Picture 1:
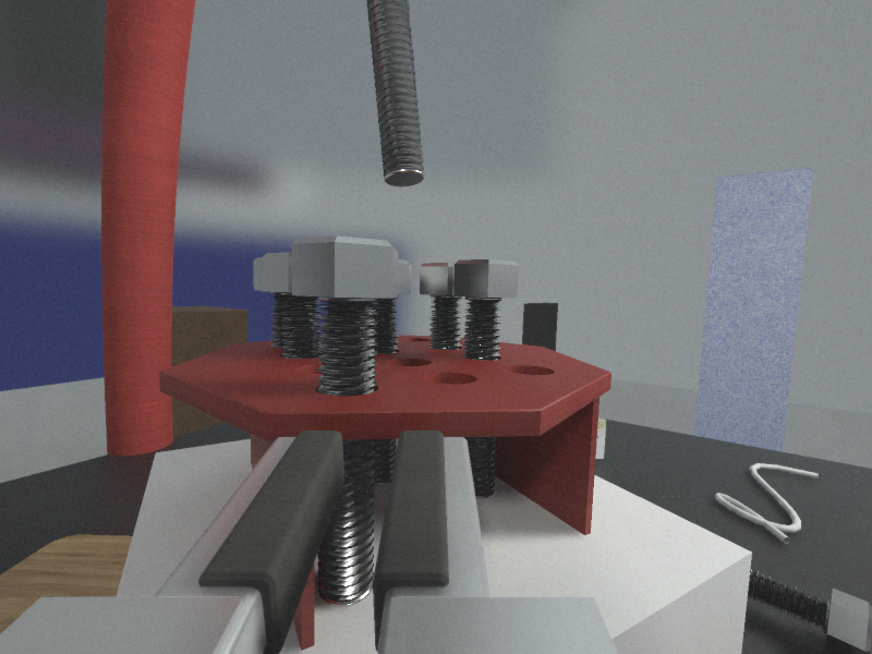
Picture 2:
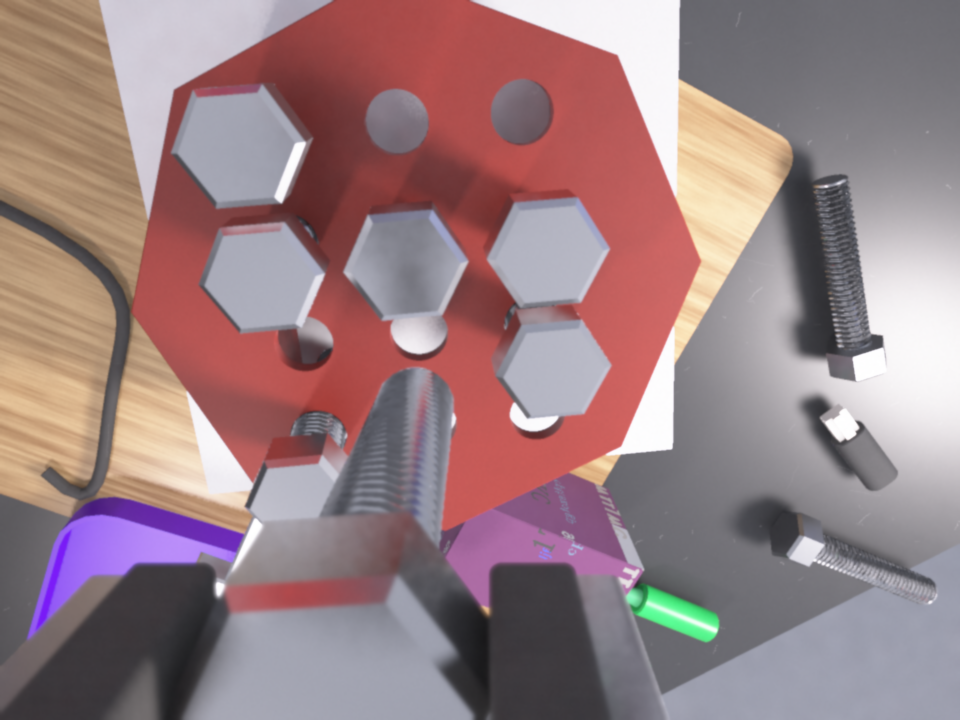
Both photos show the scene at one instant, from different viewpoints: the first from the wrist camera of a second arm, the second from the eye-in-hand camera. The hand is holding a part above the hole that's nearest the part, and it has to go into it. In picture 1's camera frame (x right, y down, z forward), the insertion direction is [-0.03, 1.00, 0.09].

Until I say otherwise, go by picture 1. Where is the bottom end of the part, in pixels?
x=404, y=179
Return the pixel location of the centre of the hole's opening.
x=409, y=362
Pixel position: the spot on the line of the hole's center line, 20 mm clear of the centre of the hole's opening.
x=410, y=308
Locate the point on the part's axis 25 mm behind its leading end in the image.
x=398, y=114
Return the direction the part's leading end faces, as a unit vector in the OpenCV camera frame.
[0.09, 1.00, 0.00]
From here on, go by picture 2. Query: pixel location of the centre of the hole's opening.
x=419, y=333
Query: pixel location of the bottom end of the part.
x=415, y=403
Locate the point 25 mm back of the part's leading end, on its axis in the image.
x=404, y=443
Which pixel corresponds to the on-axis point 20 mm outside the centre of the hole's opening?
x=418, y=358
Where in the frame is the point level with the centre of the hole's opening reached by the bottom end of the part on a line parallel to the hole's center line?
x=417, y=306
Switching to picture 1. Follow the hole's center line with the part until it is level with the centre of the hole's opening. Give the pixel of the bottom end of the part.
x=400, y=358
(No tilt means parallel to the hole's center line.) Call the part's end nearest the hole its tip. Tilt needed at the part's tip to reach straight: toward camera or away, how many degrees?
Away, 6°
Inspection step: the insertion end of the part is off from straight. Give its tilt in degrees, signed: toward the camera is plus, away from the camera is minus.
6°
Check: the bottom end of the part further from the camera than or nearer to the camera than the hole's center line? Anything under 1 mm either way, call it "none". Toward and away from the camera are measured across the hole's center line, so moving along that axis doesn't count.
Further
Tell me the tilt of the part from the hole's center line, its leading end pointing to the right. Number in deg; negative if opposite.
+7
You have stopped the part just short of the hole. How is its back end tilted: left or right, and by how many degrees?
Left, 7°
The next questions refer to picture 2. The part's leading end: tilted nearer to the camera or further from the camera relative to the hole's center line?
Further
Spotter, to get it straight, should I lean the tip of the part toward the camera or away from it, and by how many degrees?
Toward the camera, 8°
